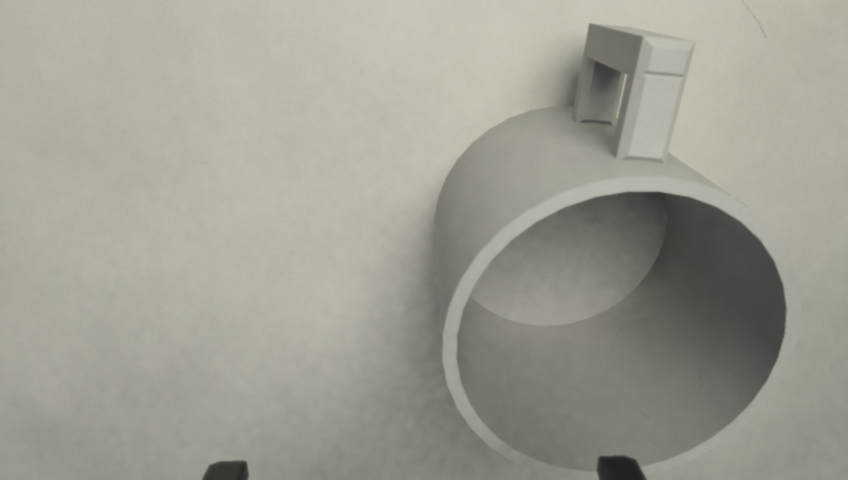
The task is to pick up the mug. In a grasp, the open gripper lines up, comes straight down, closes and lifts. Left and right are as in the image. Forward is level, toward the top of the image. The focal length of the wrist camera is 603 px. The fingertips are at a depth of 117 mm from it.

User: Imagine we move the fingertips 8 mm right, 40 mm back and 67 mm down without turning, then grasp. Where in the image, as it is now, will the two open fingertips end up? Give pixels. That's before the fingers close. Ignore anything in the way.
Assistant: (339, 410) and (549, 407)

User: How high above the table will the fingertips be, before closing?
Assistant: 48 mm

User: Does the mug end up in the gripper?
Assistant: No.

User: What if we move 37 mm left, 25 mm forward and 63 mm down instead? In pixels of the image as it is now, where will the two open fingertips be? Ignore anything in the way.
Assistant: (160, 227) and (409, 224)

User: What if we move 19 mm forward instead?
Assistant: (236, 389) and (609, 384)

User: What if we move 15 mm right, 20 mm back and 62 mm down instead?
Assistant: (357, 367) and (583, 365)

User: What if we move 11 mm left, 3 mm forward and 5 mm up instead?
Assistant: (180, 475) and (548, 471)

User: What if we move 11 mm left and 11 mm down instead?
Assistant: (206, 430) and (529, 426)
